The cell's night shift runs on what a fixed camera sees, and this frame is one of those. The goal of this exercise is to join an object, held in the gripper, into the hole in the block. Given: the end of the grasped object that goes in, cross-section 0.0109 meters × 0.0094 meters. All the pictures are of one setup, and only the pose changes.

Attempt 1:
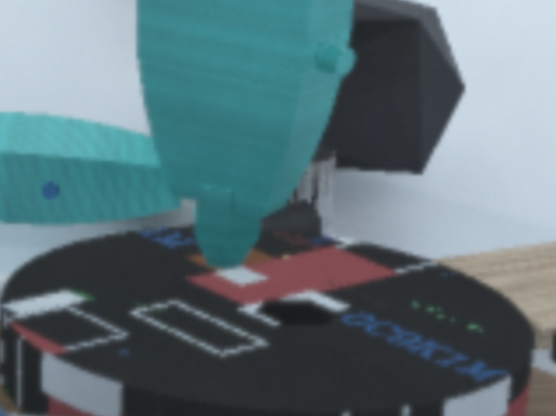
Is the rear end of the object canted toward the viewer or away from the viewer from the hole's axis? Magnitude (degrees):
0 deg

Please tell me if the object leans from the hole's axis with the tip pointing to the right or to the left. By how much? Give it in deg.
0 deg
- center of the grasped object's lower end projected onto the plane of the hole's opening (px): (220, 298)

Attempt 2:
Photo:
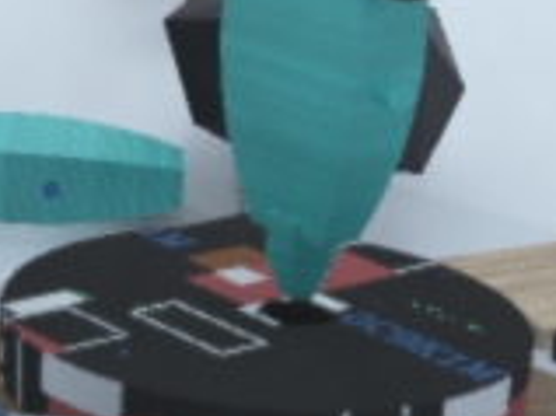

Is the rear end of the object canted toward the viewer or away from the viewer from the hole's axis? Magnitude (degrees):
0 deg

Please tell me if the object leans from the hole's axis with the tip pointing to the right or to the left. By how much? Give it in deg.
0 deg
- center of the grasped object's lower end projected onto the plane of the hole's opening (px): (296, 312)
